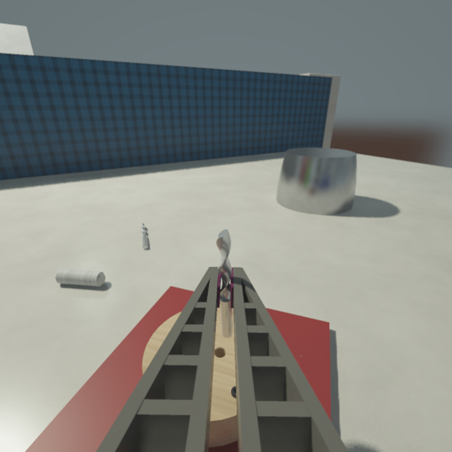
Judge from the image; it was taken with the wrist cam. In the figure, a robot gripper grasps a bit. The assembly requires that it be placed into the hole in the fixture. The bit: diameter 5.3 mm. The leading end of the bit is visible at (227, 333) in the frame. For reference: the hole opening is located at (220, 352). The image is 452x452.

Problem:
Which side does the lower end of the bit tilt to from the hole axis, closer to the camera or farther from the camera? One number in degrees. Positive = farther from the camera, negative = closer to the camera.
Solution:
11.6
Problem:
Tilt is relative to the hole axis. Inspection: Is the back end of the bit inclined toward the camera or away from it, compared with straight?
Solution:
The back end is inclined 11.6° toward the camera.
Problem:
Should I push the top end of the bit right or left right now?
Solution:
Right
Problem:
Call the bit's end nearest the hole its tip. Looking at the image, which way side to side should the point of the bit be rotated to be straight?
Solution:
Left
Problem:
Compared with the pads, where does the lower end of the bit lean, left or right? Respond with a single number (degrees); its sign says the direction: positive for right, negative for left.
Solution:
2.1
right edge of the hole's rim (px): (226, 352)
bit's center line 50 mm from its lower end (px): (223, 253)
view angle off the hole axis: 40.1°
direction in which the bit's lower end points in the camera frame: [0.03, 0.81, 0.58]
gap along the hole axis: 12.4 mm
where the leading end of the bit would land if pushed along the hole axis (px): (227, 352)
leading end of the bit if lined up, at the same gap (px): (220, 333)
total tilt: 11.7°
